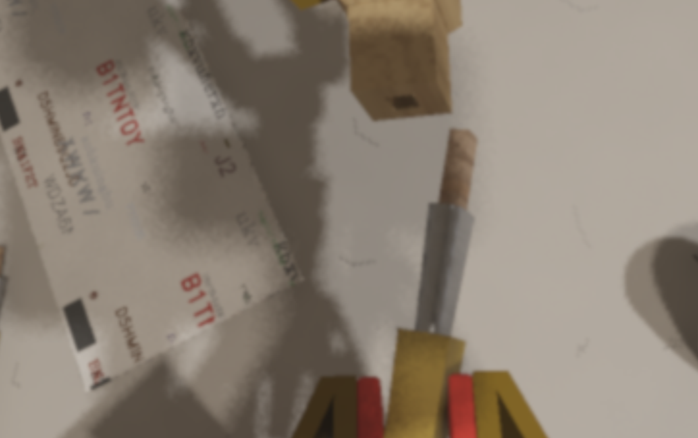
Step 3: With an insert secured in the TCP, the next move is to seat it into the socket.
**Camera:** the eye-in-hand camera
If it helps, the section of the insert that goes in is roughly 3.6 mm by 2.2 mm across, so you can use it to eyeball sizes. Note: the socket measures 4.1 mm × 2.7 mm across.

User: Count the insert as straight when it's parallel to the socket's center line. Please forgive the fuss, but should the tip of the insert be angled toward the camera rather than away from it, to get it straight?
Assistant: No
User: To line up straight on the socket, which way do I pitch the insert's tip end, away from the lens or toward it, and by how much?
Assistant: Away from the lens, 4°
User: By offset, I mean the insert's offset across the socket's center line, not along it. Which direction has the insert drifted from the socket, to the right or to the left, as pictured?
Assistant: It has drifted to the right.
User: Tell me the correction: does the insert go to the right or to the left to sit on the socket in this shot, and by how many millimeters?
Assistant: To the left, 6 millimeters
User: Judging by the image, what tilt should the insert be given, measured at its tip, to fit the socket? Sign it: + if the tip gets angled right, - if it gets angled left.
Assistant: -12°
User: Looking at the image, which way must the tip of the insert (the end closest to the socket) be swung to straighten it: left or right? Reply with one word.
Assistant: left
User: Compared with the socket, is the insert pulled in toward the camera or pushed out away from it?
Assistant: Pushed out
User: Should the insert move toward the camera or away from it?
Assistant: toward
